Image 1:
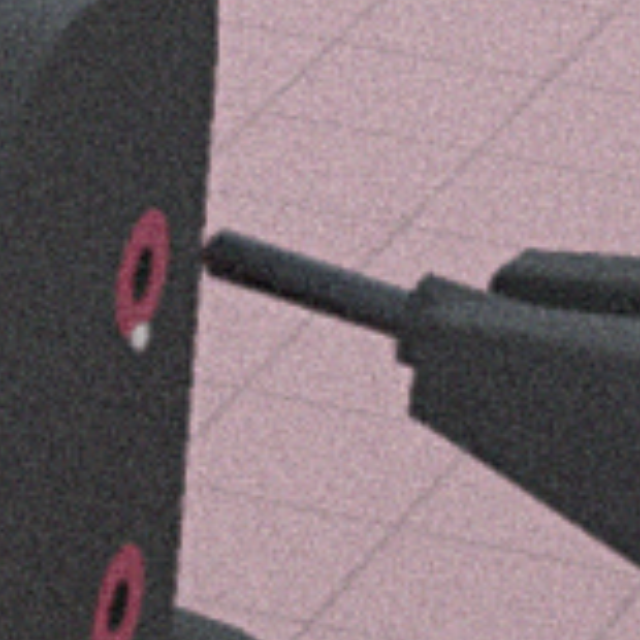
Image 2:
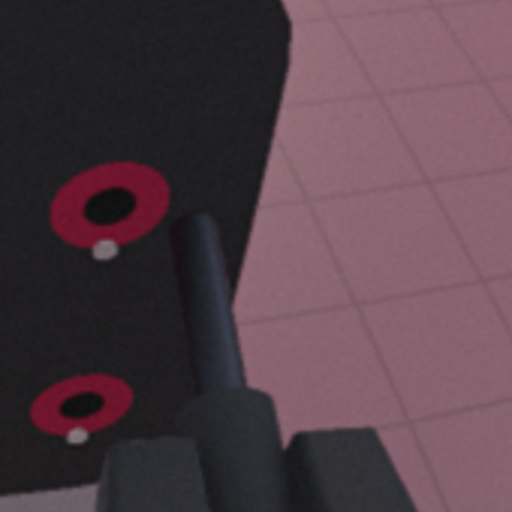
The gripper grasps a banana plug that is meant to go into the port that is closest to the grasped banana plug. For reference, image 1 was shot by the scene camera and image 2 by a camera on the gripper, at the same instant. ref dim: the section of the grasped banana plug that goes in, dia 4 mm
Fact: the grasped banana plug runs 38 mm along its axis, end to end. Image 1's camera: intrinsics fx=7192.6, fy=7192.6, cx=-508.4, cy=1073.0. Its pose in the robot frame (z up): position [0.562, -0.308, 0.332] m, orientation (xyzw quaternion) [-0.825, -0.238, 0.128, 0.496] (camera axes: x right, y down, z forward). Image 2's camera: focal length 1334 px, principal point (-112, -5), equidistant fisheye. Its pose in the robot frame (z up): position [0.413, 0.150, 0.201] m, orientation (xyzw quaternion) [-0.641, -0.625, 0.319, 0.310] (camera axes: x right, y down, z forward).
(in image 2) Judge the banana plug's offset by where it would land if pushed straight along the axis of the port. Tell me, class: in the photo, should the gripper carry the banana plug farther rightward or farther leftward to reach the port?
It should carry it farther leftward.
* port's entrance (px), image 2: (110, 206)
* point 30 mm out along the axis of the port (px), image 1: (506, 349)
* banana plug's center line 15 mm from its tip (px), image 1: (381, 307)
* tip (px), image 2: (191, 223)
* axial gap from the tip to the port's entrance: 3 mm
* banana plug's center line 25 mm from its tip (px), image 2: (239, 497)
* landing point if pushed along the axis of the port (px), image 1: (172, 242)
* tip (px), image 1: (210, 250)
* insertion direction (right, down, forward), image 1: [-0.89, -0.23, 0.39]
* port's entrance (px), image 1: (142, 273)
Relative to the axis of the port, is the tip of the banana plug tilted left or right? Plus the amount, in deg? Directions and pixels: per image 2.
right, 7°
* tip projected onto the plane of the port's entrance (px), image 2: (181, 194)
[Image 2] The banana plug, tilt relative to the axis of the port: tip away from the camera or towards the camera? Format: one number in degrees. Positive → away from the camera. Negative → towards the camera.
-3
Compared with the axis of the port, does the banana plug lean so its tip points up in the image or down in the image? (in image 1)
up
